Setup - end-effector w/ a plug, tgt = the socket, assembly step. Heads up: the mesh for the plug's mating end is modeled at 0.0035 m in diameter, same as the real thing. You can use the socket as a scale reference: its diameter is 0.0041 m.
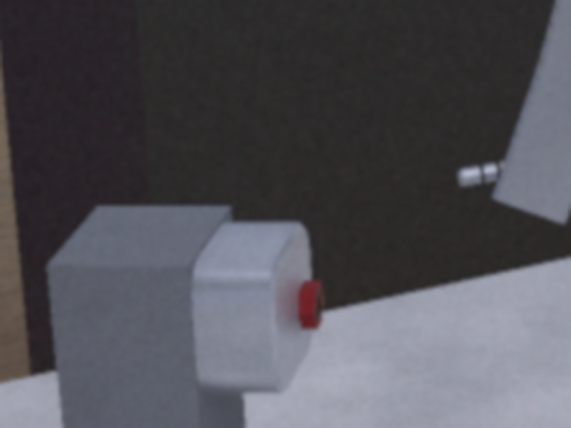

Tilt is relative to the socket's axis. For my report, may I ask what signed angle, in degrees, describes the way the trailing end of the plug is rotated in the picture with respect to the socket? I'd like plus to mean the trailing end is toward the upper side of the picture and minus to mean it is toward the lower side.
+10°
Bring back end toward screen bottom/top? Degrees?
Toward screen bottom, 10°
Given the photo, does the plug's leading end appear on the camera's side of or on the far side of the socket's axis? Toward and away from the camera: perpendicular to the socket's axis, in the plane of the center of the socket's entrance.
far side
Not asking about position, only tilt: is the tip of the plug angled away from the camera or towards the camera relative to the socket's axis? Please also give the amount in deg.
Unclear from this view: probably between 30 deg towards and 5 deg away. A closer look or another angle would help.
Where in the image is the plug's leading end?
(459, 178)
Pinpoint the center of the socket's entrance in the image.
(318, 305)
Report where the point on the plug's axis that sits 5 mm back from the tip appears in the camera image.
(482, 174)
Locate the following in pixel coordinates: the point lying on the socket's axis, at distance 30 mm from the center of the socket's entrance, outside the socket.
(465, 307)
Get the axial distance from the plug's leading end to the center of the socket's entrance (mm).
25.0
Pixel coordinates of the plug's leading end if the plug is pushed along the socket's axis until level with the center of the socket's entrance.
(340, 177)
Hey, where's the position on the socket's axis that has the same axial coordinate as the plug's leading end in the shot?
(441, 307)
